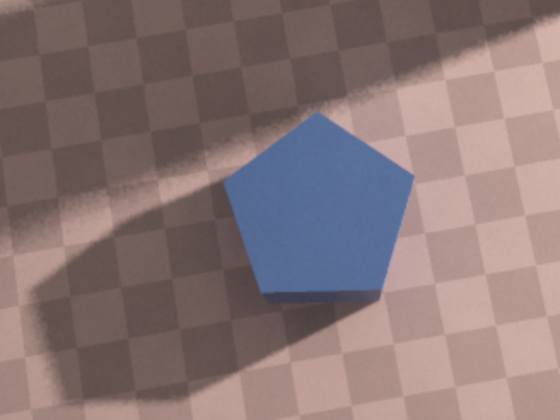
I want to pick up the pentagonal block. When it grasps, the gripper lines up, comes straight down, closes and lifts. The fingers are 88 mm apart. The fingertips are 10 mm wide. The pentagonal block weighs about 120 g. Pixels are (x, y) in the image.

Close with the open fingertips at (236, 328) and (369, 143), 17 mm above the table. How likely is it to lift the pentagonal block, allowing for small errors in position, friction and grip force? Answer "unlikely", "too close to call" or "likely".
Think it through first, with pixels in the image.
Way in: clear.
The fingers overlap it by 22 mm from their tips.
Width at the pads: 66 mm
Once gripped, the pads press on it head-on.
Weight: about 120 g
Center of mass: (321, 218), 5 mm horizontally from the middle of where it's gripped
The pads can hold that.
Answer: likely
